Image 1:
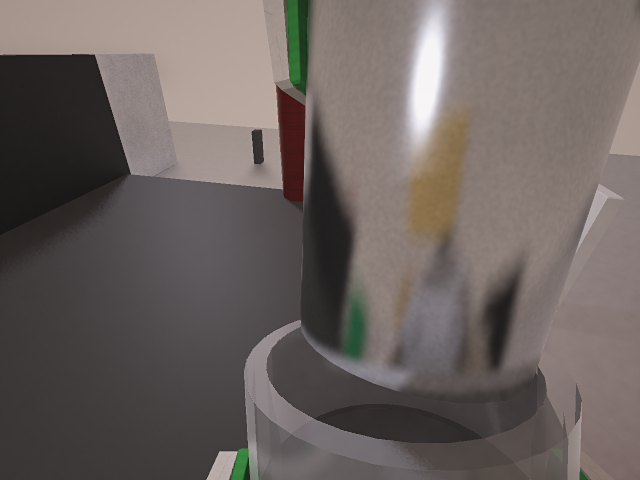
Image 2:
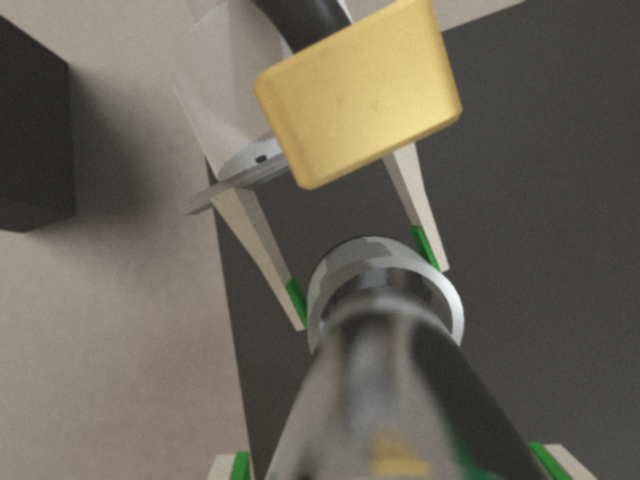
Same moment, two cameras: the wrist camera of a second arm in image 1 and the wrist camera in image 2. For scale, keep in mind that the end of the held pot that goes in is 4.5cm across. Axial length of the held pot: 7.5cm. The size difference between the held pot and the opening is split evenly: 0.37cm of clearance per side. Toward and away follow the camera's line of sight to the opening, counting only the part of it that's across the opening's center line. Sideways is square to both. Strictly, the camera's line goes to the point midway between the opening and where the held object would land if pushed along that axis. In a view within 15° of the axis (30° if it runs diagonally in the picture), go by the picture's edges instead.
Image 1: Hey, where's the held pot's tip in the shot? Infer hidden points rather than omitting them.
(405, 332)
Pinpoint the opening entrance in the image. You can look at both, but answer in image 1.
(392, 351)
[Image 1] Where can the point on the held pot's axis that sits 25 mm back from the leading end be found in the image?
(424, 214)
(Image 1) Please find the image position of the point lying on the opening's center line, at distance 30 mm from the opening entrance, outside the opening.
(389, 208)
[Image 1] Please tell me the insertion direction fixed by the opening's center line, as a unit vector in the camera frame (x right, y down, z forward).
[0.04, 1.00, 0.08]
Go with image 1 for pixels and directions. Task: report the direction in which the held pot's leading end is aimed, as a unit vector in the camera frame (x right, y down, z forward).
[-0.11, 0.98, 0.13]
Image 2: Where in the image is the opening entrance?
(386, 331)
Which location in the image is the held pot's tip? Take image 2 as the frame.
(381, 341)
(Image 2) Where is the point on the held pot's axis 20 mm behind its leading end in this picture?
(385, 377)
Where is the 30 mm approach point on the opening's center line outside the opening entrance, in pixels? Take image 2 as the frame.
(411, 385)
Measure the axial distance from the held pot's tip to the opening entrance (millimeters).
3.7 mm
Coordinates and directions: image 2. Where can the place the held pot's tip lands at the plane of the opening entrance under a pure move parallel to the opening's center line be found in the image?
(379, 336)
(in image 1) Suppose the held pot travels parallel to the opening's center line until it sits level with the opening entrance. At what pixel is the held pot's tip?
(406, 349)
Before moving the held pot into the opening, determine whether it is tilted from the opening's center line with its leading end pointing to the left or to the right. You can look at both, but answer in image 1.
left
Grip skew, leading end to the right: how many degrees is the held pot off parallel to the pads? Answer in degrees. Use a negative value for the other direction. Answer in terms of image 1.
-9
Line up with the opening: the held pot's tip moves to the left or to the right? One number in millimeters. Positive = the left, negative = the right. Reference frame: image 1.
2.9
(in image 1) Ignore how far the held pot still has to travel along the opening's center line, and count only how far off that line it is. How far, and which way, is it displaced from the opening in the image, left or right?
2.9 mm right
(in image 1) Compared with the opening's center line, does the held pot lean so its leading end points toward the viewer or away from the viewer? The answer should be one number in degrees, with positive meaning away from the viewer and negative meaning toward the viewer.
1
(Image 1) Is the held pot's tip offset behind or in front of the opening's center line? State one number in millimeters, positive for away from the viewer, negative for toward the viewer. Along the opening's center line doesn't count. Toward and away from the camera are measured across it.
1.5
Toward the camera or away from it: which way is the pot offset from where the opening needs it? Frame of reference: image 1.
Away
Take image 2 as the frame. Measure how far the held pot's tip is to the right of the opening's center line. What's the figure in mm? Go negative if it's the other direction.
-3.1
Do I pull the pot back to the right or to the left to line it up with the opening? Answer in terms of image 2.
right
